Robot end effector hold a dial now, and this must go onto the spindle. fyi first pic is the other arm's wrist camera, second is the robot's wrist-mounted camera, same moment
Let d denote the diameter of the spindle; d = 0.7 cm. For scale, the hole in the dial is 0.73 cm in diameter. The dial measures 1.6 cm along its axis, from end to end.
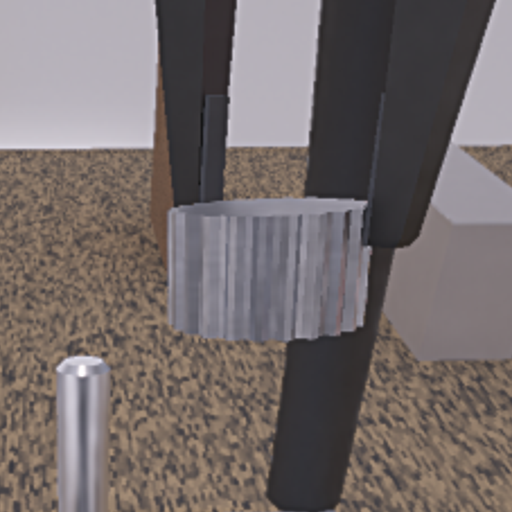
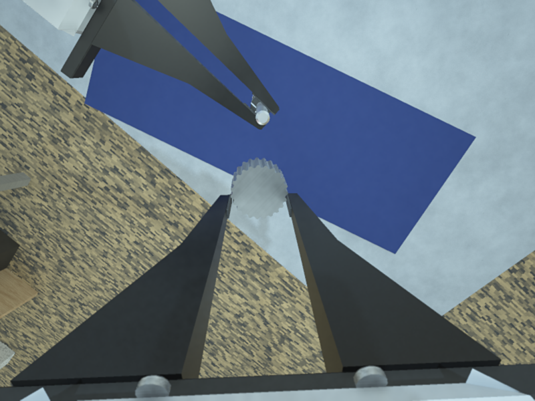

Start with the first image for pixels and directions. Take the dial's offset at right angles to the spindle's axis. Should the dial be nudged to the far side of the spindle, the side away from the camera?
No

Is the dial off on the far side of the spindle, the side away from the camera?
Yes

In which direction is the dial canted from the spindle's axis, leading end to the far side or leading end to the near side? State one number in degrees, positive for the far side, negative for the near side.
0
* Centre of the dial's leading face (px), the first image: (264, 320)
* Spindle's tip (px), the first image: (83, 361)
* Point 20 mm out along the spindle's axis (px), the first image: (83, 191)
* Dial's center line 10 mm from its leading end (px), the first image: (267, 249)
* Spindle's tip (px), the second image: (262, 118)
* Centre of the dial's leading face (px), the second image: (258, 183)
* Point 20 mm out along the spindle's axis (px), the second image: (263, 123)
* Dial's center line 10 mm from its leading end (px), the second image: (259, 189)
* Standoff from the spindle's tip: 0.8 mm
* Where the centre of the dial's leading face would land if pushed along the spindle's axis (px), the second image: (258, 182)
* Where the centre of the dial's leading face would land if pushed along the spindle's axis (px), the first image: (264, 326)

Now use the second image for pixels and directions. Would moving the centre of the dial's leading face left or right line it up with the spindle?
Right

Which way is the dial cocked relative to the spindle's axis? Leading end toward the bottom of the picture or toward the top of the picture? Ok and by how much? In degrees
1 deg down
